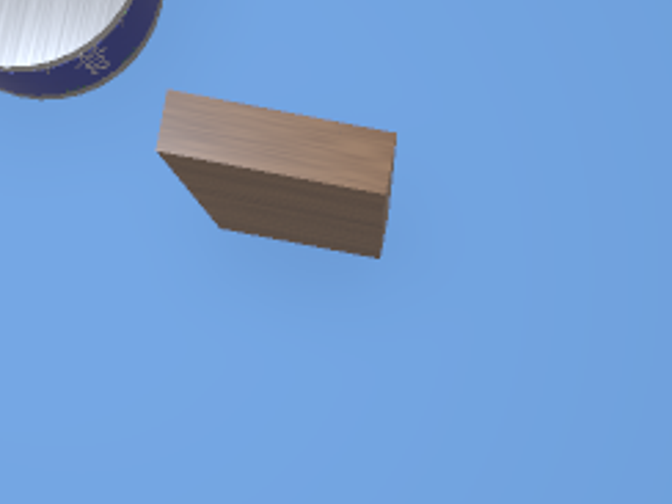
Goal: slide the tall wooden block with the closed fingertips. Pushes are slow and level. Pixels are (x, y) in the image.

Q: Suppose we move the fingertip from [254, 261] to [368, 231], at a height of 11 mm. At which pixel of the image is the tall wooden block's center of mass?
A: [292, 189]

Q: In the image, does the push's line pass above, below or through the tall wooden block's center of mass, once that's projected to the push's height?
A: Below it

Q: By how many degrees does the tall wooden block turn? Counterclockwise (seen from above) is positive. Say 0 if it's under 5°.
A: 16
